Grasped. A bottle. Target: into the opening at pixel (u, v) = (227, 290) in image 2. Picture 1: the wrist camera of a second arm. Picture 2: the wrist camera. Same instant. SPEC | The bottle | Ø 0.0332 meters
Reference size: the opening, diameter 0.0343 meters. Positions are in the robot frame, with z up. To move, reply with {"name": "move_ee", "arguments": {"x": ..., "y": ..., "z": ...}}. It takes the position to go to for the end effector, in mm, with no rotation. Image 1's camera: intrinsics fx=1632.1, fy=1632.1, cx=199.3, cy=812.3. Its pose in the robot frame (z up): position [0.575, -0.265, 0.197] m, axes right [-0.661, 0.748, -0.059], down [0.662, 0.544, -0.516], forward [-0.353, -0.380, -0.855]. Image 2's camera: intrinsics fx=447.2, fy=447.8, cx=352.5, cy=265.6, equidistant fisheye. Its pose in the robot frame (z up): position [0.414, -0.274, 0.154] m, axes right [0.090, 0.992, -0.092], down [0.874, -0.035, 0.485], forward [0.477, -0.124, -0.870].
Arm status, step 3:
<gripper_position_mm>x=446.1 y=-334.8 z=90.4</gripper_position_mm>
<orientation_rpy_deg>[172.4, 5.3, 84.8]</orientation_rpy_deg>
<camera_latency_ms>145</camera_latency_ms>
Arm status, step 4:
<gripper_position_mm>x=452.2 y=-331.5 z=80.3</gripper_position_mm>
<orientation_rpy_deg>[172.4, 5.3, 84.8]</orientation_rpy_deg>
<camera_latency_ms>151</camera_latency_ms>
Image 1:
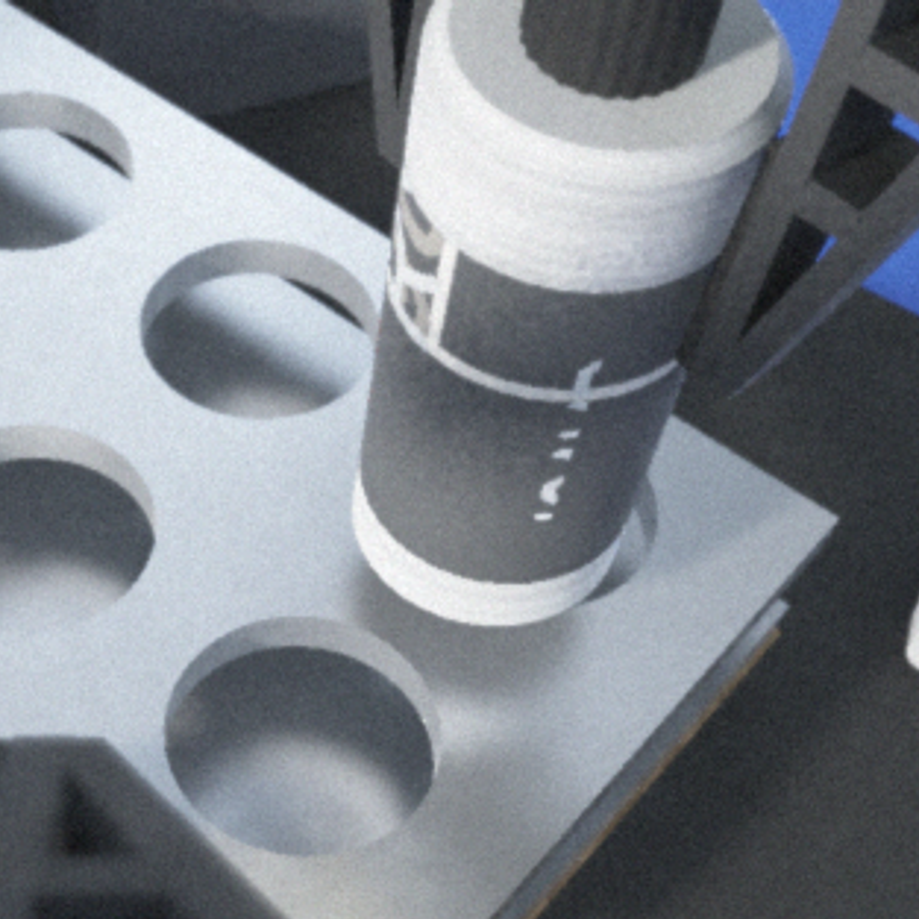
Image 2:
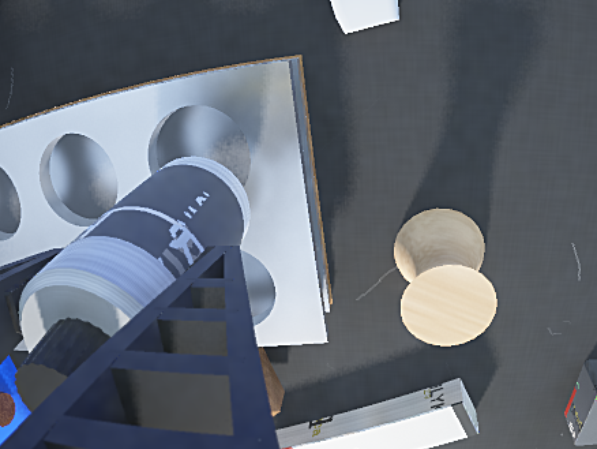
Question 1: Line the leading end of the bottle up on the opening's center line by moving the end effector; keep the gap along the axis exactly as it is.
{"name": "move_ee", "arguments": {"x": 486.4, "y": -331.8, "z": 80.3}}
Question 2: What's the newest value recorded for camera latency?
151 ms
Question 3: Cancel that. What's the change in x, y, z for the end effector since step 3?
x=6.1 y=3.3 z=-10.1
